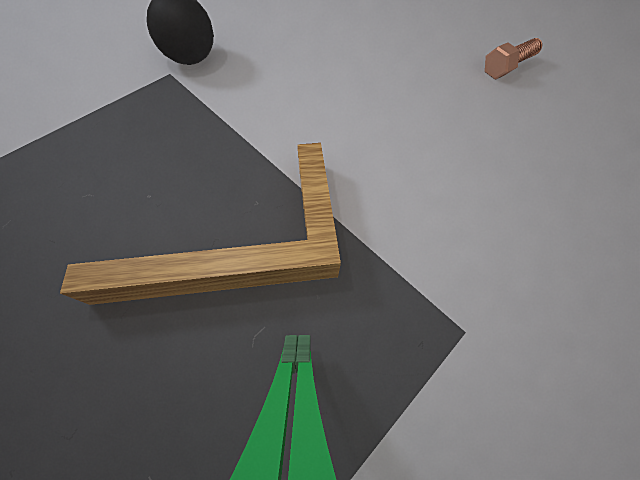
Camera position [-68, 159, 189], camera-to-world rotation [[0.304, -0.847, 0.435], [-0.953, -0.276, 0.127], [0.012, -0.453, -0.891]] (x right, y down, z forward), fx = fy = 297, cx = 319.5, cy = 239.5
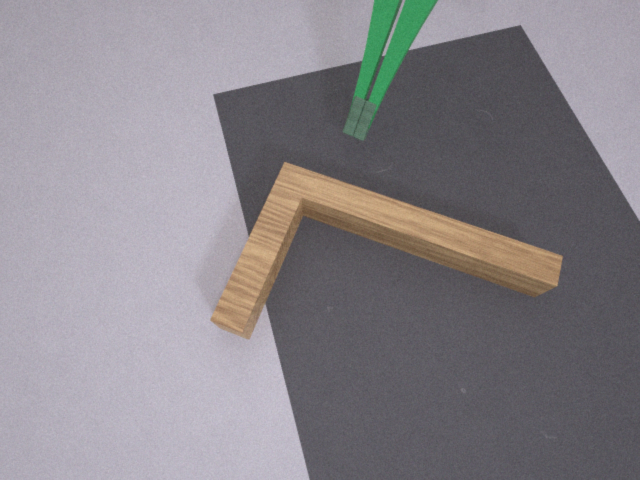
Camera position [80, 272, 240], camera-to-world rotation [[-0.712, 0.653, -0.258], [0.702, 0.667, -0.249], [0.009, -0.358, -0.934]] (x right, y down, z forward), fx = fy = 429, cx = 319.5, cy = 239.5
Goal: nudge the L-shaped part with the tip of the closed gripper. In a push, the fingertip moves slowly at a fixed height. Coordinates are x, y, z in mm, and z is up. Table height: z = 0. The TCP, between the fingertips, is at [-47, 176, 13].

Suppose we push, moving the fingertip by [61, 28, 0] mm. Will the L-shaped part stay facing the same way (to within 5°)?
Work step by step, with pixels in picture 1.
The push goes from [298, 340] to [289, 236].
In picture 1, it goes mostly up.
The center of mass is at [249, 244].
The push's line passes right of the center of mass.
Pushing up, right of the center of mass, turns it counterclockwise.
Answer: No.

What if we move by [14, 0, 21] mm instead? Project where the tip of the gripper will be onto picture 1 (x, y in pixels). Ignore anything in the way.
[304, 308]

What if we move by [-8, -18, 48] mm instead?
[327, 357]

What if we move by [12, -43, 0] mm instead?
[376, 343]

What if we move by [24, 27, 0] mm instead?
[270, 288]

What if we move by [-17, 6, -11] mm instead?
[280, 369]

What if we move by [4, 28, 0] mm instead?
[255, 319]
